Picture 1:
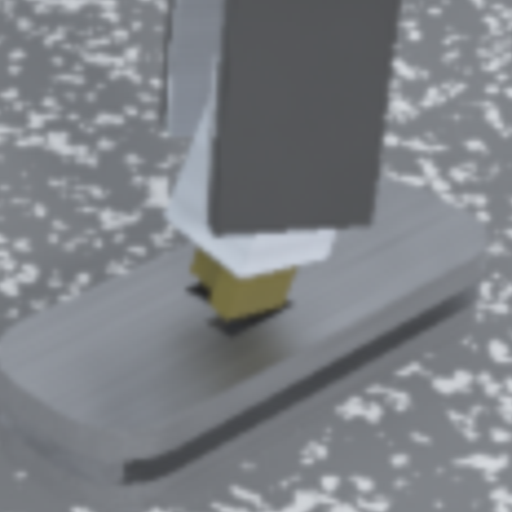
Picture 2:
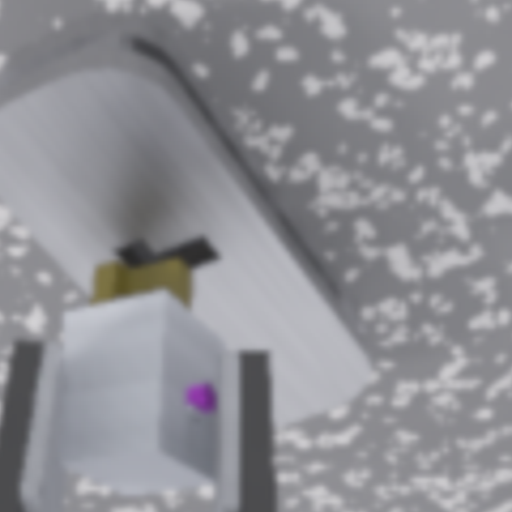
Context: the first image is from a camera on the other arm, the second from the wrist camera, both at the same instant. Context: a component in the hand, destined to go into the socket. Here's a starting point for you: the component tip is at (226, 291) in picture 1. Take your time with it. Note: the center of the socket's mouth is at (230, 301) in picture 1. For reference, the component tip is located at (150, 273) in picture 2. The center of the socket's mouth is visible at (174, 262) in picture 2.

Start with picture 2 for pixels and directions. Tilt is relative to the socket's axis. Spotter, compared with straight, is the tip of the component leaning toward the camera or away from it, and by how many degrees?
Toward the camera, 14.2°
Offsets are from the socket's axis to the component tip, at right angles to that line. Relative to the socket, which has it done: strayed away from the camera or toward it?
toward
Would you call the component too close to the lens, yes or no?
Yes
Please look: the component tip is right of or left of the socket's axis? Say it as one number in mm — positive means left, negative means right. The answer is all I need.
3.4
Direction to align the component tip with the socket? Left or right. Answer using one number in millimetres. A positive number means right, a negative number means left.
3.4
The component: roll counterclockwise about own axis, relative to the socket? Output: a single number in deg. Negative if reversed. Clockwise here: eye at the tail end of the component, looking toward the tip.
-1.6
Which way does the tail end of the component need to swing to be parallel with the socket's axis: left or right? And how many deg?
0.8° right
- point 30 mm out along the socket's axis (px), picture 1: (243, 112)
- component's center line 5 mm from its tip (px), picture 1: (237, 261)
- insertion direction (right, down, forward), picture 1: [-0.05, 0.87, 0.49]
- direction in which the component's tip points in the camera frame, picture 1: [-0.29, 0.85, 0.44]
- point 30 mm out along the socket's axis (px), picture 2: (171, 429)
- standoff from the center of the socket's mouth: 3.9 mm
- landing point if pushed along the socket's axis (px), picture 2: (151, 254)
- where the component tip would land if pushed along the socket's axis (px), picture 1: (225, 314)
